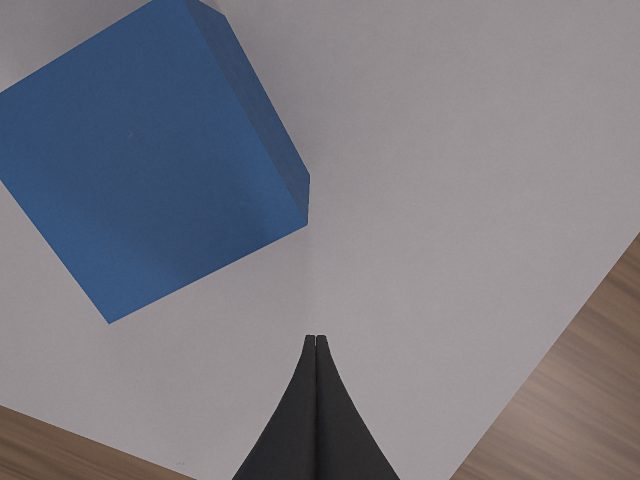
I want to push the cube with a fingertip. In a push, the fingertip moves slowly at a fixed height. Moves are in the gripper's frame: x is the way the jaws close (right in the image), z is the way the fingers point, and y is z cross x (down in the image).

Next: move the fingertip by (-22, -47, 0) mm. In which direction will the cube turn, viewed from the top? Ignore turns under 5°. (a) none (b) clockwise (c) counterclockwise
c

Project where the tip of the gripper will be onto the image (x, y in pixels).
(239, 190)

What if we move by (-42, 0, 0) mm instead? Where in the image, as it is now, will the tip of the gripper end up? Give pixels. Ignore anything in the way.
(175, 340)

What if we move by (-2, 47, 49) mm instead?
(307, 378)
